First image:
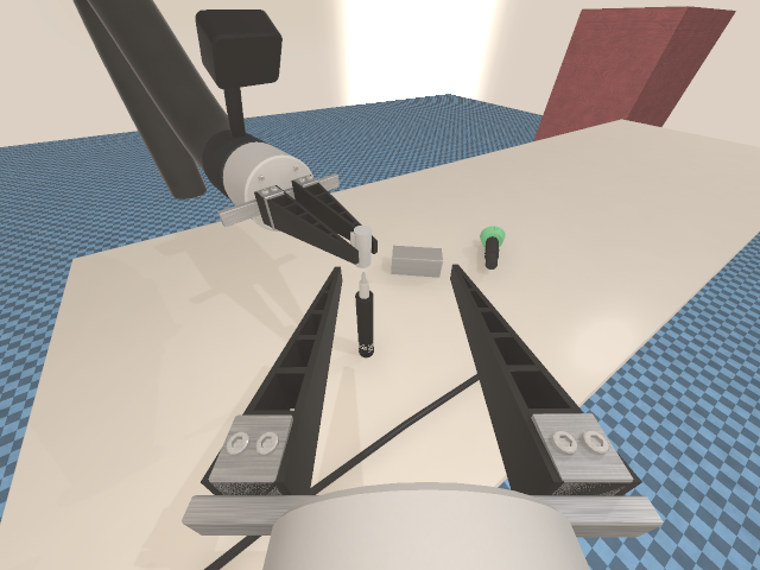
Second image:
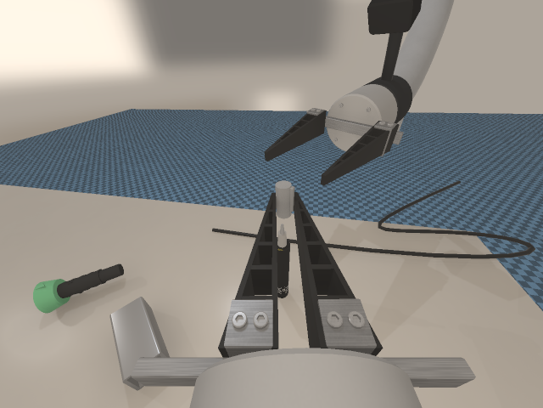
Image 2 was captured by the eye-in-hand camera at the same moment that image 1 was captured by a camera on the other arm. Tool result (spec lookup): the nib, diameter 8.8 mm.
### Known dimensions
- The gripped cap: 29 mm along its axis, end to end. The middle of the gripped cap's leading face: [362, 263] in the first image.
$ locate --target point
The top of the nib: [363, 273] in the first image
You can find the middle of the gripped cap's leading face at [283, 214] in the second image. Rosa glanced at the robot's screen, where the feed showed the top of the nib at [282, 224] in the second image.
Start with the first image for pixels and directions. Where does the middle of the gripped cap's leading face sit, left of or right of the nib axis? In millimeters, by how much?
left, 0.6 mm
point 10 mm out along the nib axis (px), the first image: [363, 263]
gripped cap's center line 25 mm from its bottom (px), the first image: [362, 235]
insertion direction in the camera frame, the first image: [-0.01, 0.73, 0.68]
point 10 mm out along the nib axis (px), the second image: [282, 216]
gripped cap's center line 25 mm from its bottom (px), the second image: [283, 189]
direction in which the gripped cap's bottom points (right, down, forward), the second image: [0.05, 0.82, 0.58]
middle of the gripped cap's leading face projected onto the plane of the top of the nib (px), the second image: [283, 224]
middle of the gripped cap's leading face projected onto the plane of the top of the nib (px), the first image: [362, 274]
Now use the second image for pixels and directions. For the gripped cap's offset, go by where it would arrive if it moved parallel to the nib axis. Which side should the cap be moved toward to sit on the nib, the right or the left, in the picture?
left
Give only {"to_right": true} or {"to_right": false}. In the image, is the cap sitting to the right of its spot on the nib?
{"to_right": true}
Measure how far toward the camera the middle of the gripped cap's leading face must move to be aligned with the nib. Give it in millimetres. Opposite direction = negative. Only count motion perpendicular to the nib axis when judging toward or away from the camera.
0.9
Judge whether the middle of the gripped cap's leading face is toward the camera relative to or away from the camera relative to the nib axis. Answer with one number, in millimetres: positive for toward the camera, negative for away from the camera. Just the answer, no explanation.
-0.9
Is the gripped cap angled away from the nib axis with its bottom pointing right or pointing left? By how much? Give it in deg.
right, 2°
